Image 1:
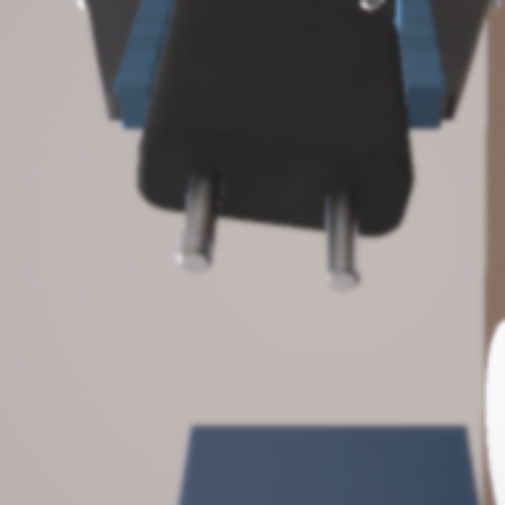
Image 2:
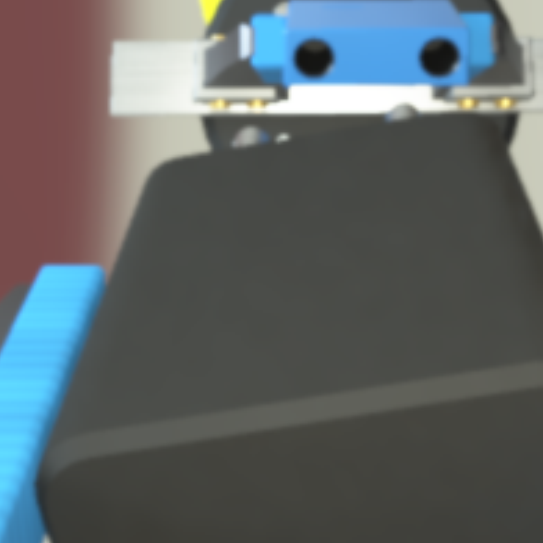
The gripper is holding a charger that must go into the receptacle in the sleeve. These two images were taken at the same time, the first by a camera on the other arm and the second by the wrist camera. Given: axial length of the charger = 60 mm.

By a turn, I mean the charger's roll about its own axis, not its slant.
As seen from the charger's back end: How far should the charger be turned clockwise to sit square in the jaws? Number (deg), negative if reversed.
10
